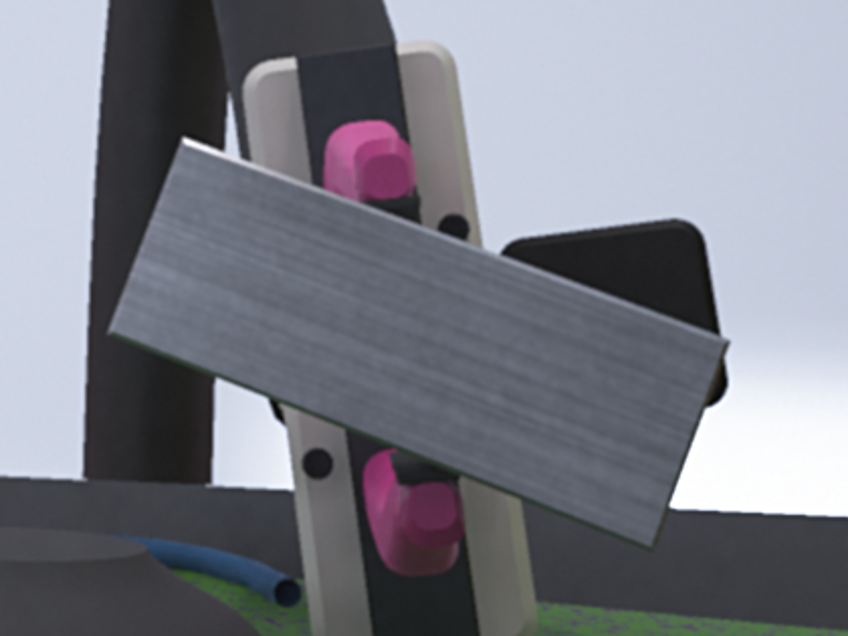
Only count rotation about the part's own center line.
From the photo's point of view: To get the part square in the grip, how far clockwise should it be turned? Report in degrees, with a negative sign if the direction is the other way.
-28

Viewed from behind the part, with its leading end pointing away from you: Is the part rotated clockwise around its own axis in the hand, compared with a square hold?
no

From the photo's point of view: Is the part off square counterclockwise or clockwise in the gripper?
clockwise
